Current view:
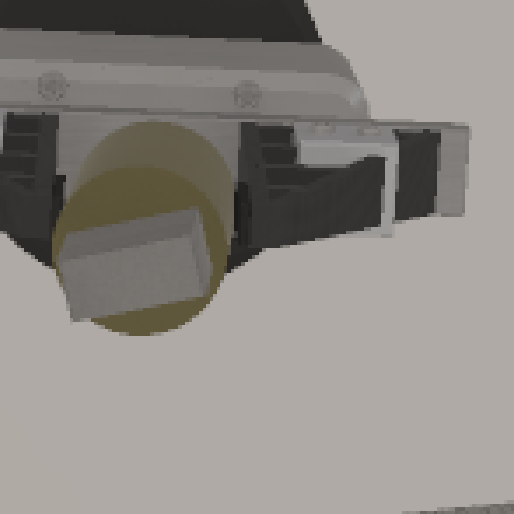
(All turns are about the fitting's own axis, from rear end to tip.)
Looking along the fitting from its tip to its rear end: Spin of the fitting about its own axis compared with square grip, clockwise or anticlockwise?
Anticlockwise
